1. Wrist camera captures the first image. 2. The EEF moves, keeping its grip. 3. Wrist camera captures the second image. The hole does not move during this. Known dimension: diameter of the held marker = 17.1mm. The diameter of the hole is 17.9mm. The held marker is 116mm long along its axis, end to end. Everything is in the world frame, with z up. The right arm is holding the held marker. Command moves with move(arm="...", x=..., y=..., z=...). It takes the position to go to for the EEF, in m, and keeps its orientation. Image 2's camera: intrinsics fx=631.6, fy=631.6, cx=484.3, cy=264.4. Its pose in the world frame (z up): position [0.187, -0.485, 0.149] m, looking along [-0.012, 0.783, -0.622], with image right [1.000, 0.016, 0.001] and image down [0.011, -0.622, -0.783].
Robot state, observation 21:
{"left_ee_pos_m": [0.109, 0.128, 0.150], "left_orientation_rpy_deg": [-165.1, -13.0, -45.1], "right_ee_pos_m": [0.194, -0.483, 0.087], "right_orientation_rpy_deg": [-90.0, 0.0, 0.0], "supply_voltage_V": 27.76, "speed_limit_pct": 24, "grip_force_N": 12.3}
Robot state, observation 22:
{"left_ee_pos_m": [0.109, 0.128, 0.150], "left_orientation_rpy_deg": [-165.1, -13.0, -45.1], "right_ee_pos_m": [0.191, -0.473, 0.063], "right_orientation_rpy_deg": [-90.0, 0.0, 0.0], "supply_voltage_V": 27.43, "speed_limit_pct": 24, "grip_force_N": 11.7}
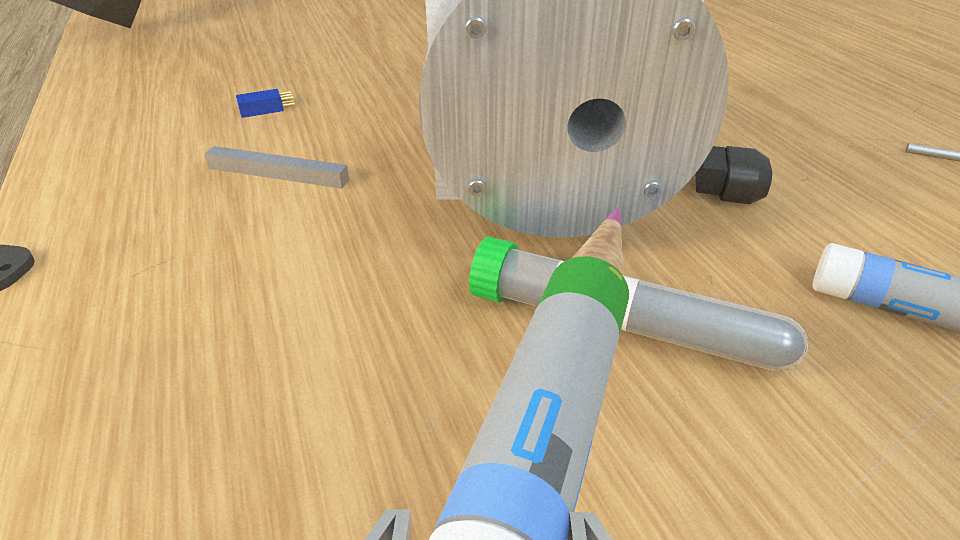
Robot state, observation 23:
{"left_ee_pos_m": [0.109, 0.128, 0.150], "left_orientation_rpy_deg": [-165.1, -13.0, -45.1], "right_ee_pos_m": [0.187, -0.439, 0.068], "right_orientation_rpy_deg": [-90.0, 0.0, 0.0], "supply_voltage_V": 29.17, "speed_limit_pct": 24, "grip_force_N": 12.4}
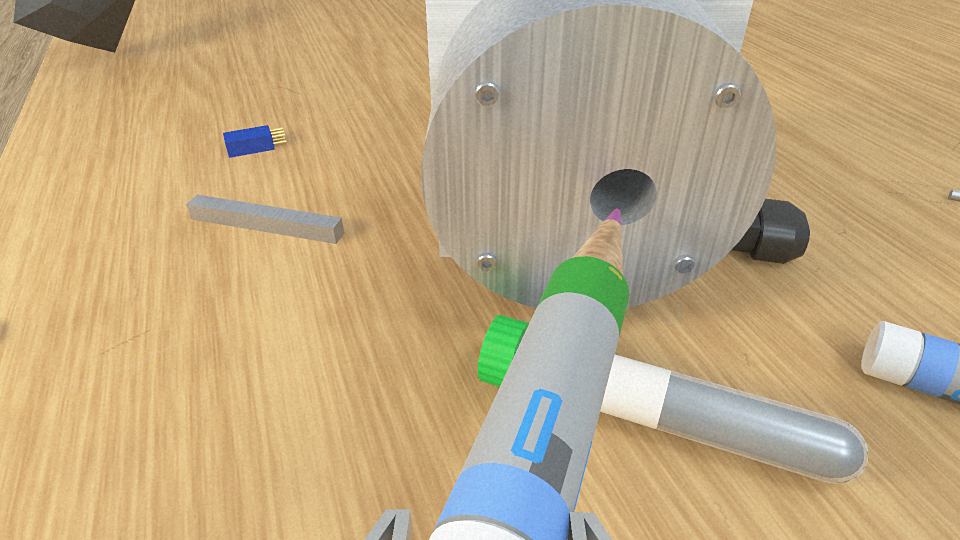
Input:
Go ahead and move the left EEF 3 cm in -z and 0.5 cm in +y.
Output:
move(arm="left", x=0.109, y=0.133, z=0.120)
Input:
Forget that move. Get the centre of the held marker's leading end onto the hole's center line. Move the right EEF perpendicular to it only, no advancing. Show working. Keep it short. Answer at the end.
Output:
Now at [0.187, -0.439, 0.068]
Move by [0.003, 0.000, 0.000]
x: 0.187 + 0.003 = 0.190
y: -0.439 + 0.000 = -0.439
z: 0.068 + 0.000 = 0.068
Answer: move(arm="right", x=0.190, y=-0.439, z=0.068)
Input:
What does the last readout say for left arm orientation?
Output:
[-165.1, -13.0, -45.1]
